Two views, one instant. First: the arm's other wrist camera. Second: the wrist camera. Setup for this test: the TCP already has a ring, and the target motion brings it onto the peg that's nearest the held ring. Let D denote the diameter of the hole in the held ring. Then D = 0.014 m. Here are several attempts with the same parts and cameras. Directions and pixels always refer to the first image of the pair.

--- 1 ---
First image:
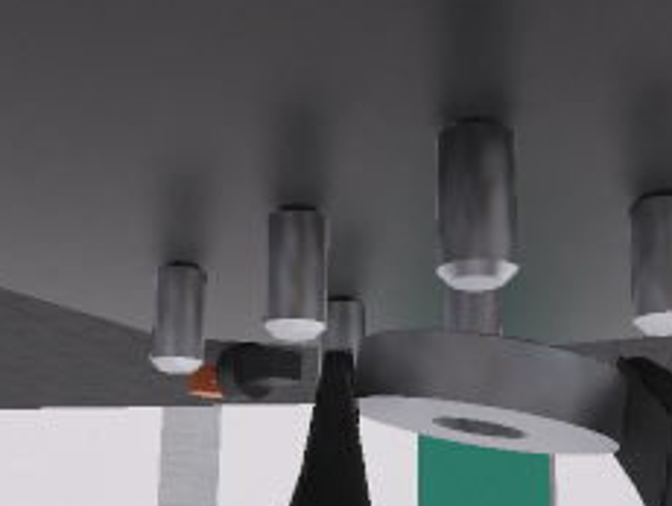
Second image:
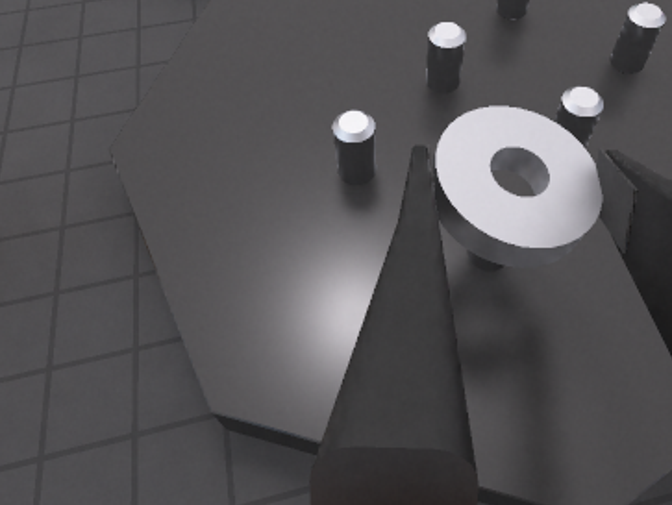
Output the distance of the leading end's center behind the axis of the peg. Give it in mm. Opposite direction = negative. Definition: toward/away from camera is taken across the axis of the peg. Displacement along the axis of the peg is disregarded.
-4.1

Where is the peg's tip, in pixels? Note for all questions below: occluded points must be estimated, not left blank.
(476,283)

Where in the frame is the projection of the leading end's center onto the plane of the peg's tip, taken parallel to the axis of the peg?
(487,275)

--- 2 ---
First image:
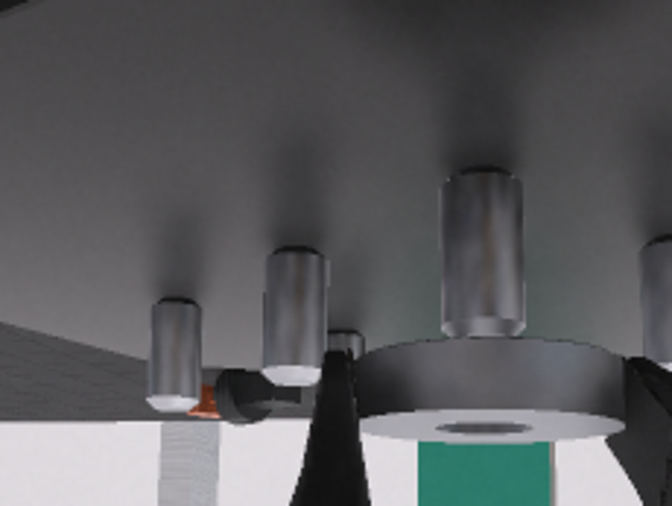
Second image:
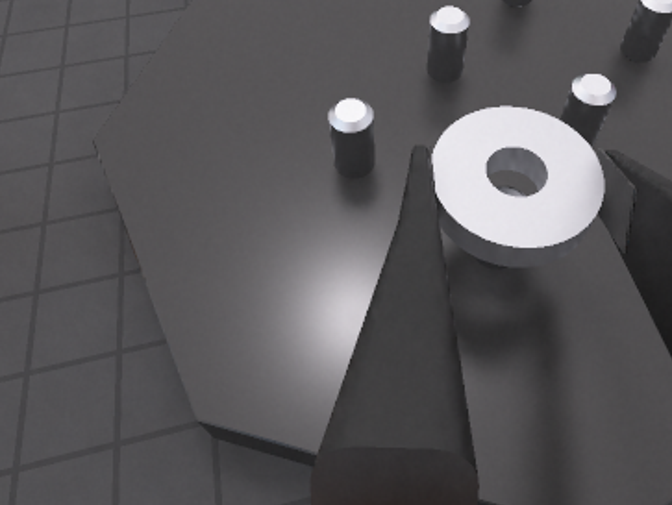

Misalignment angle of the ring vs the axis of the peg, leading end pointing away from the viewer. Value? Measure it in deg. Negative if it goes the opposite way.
0.0

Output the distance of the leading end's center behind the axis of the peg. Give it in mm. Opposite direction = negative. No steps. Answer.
0.0

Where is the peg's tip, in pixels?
(483,340)

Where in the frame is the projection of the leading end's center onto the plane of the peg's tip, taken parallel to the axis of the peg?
(483,340)

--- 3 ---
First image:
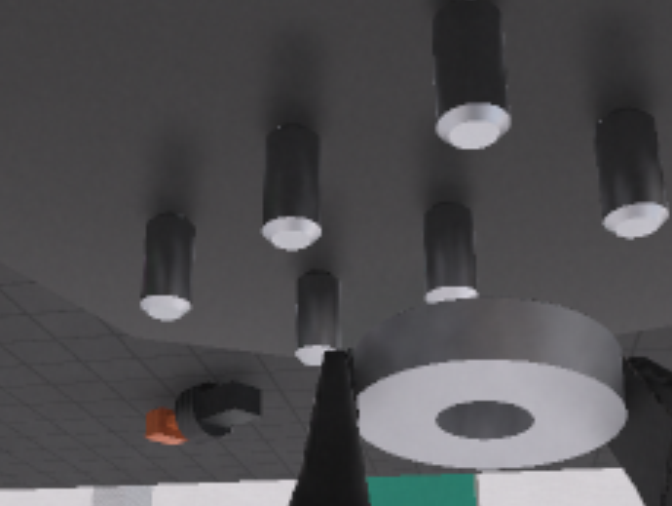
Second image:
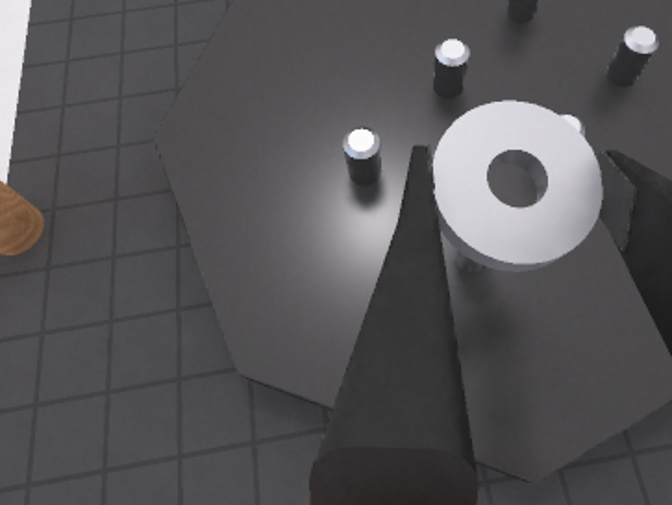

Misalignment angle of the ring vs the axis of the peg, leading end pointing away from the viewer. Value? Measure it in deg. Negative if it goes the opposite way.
6.2

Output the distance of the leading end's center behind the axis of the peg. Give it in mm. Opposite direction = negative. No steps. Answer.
-5.6

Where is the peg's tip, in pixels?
(473,135)

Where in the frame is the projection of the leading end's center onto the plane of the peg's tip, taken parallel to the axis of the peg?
(468,116)

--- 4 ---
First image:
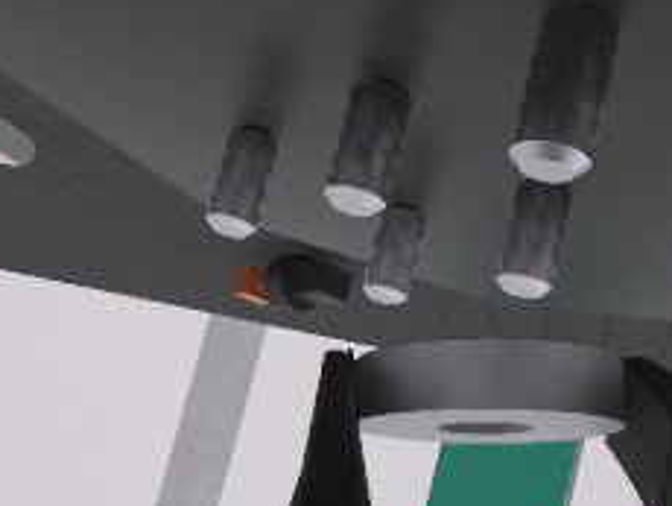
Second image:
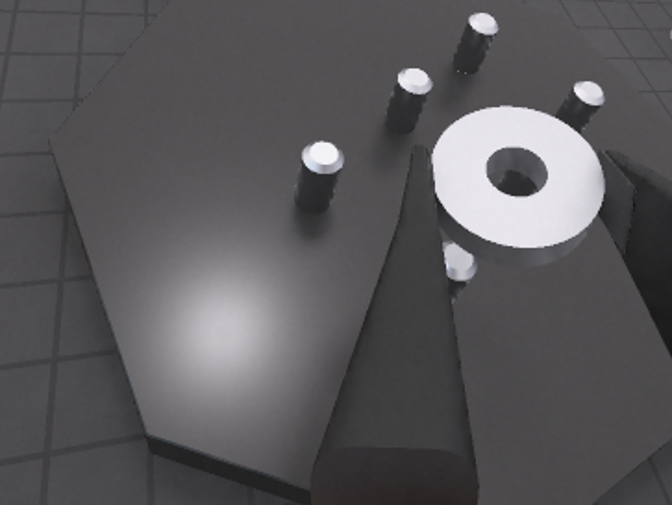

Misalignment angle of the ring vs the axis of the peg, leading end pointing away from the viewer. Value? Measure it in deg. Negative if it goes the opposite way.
0.3

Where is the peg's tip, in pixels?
(546,171)

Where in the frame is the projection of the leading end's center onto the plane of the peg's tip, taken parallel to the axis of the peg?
(530,167)
